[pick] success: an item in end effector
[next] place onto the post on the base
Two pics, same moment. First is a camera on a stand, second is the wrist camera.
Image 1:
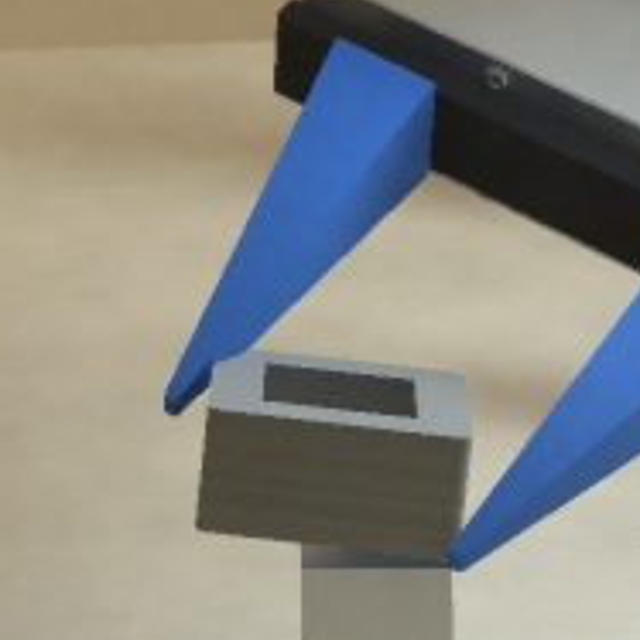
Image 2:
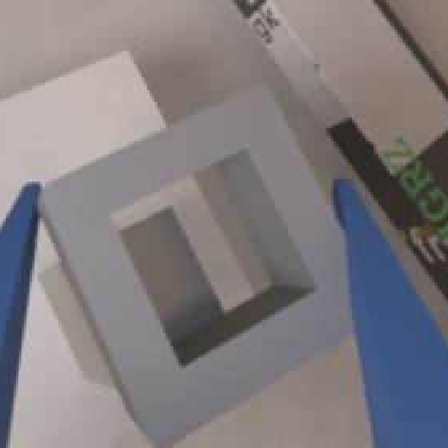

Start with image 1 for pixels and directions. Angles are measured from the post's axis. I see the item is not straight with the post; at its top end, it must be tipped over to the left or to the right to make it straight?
It must be tipped to the left.
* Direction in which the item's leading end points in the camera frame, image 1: [-0.09, 0.98, 0.15]
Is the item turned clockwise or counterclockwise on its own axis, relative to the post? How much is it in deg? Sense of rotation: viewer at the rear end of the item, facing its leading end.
Clockwise, 1°
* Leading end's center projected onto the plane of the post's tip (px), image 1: x=327, y=550
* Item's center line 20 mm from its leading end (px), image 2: x=214, y=252
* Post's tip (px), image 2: x=146, y=293
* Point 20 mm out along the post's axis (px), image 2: x=181, y=287
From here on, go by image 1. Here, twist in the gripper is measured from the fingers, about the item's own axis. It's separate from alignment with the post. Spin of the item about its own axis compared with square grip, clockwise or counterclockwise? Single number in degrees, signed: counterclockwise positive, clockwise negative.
26
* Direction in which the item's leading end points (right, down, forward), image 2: [-0.20, 0.27, 0.94]
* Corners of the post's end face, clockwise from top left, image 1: x=299, y=521, x=445, y=520, x=452, y=567, x=300, y=568
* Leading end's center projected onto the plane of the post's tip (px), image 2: x=173, y=257
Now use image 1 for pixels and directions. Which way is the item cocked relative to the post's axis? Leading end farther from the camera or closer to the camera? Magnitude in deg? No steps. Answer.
Closer, 1°
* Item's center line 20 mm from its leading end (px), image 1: x=339, y=392
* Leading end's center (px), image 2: x=185, y=254
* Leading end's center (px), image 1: x=326, y=509
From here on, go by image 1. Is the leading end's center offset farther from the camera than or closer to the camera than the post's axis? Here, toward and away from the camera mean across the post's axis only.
Closer
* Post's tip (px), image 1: x=374, y=544
